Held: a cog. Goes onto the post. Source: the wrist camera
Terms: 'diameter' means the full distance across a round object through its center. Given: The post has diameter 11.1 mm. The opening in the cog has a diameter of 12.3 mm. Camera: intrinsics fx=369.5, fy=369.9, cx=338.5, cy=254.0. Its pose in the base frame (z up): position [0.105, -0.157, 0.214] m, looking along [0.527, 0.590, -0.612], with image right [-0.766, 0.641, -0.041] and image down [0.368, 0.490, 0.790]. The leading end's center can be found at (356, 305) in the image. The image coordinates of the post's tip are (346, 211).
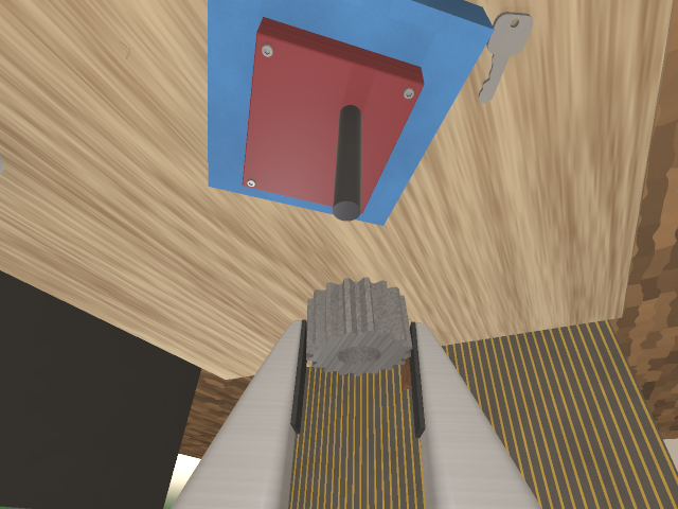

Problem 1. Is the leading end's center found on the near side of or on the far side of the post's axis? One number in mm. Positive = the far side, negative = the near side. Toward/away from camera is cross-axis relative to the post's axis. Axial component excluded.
-5.0
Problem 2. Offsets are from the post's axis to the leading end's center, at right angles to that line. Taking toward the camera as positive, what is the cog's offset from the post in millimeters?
5.0 mm
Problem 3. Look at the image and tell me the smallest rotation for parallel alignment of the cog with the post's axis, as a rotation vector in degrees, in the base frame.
[2, 4, 0]
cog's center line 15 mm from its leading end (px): (358, 351)
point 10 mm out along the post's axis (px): (345, 230)
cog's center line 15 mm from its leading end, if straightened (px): (355, 352)
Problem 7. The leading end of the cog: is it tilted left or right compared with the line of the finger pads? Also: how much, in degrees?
left, 4 degrees
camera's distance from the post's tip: 14.5 cm
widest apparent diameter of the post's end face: 28 px
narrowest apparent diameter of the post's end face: 20 px
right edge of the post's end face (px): (360, 211)
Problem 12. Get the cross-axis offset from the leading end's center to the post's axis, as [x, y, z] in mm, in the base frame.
[6.4, 1.3, 0.0]
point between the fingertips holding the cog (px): (358, 327)
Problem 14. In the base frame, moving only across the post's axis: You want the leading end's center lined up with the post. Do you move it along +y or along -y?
+y
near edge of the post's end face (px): (346, 201)
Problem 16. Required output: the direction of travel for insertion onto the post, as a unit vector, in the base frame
[0.00, 0.00, -1.00]
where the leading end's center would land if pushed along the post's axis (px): (357, 202)
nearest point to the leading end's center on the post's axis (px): (342, 313)
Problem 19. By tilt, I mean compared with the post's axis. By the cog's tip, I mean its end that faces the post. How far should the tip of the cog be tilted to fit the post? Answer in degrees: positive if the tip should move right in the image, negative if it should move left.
+4°
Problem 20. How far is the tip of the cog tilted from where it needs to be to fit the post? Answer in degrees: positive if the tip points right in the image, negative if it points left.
-4°
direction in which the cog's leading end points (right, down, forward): [-0.02, -0.78, 0.63]
